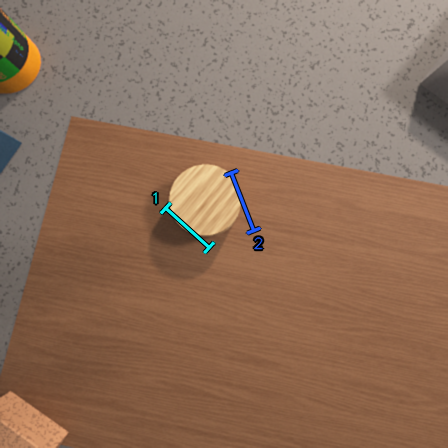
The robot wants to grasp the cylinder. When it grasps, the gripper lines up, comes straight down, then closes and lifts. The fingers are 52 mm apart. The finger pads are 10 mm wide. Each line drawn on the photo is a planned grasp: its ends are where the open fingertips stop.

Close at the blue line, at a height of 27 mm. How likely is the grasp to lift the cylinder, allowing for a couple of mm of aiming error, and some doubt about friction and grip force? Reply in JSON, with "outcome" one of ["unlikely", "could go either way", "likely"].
{"outcome": "unlikely"}
